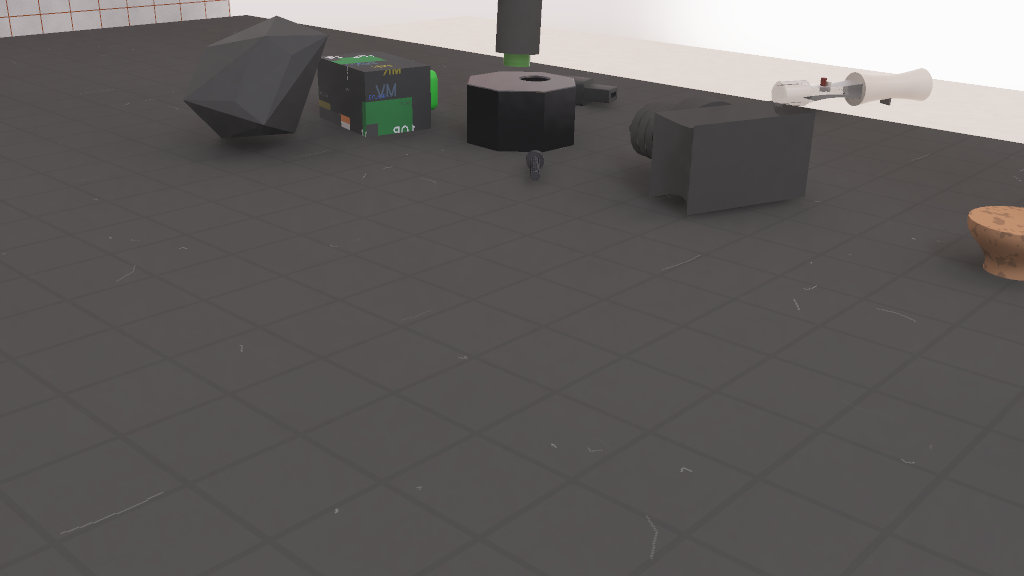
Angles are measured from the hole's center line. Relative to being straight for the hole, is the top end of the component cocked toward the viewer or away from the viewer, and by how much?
Away from the viewer, 6°
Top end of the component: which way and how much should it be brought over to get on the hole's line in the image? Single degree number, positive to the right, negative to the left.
-2°
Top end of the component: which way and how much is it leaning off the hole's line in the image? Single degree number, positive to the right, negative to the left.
2°
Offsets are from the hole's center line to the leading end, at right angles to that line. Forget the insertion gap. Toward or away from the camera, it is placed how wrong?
Too much toward the camera
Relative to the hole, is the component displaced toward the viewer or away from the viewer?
Toward the viewer
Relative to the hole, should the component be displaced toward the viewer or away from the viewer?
Away from the viewer
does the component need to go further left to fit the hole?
no
